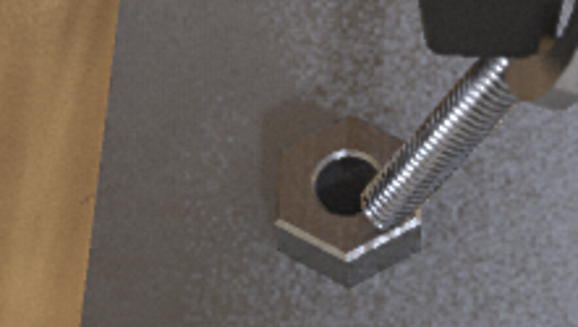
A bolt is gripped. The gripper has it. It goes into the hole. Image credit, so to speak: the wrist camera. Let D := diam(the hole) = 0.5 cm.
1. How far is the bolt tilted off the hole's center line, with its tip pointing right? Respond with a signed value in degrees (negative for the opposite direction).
-25
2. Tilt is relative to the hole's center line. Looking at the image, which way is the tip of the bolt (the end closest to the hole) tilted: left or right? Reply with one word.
left
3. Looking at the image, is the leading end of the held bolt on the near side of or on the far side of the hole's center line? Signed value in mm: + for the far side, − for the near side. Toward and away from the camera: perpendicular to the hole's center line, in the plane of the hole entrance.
-3
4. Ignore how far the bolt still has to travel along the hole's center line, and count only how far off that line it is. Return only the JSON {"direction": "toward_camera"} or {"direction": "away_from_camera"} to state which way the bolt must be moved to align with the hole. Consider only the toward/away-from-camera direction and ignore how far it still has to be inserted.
{"direction": "away_from_camera"}
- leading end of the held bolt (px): [383, 206]
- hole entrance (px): [348, 183]
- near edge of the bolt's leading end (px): [385, 231]
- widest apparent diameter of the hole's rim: 67 px
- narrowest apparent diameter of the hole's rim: 59 px
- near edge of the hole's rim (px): [349, 213]
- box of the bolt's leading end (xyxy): [359, 183, 408, 230]
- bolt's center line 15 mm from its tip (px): [476, 105]
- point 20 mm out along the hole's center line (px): [338, 34]
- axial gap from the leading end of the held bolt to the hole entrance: 2 mm
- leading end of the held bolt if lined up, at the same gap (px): [347, 169]
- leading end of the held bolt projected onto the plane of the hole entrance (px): [384, 220]
